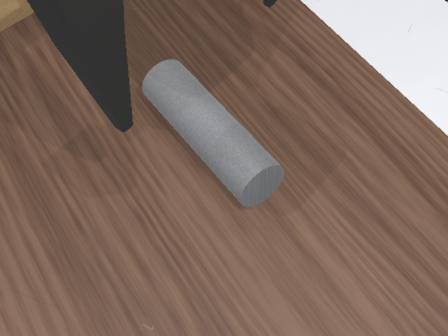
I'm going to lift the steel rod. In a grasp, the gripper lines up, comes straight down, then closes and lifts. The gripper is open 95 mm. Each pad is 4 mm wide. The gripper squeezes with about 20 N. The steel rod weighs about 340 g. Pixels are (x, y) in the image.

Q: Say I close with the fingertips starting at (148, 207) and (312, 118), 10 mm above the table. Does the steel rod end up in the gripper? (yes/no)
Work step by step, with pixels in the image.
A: Way in: clear.
The fingers overlap it by 15 mm from their tips.
Width at the pads: 25 mm
Once gripped, the pads press on it head-on.
Weight: about 340 g
Center of mass: (209, 129), 22 mm horizontally from the middle of where it's gripped
The pads can hold that.
Answer: yes
